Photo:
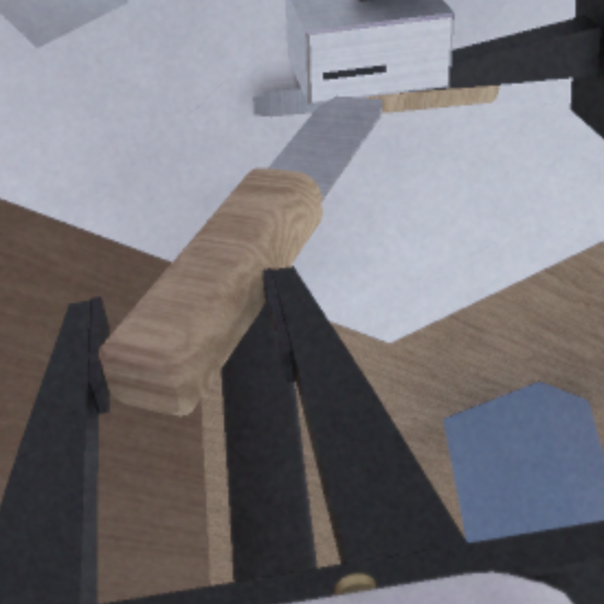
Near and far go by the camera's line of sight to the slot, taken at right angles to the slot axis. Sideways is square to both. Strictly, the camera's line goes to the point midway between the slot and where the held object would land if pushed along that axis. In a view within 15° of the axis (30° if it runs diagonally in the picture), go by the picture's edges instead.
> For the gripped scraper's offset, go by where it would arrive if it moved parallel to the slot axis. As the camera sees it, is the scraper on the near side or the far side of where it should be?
the near side
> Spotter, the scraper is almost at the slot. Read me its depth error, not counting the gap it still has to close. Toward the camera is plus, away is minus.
+3.9 mm
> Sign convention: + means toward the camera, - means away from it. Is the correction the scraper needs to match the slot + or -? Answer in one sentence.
The correction is -.
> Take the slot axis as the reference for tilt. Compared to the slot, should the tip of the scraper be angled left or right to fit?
Left.
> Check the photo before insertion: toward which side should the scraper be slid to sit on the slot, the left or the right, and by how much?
The right, 2.4 mm
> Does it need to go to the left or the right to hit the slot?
right
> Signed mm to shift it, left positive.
-2.4 mm
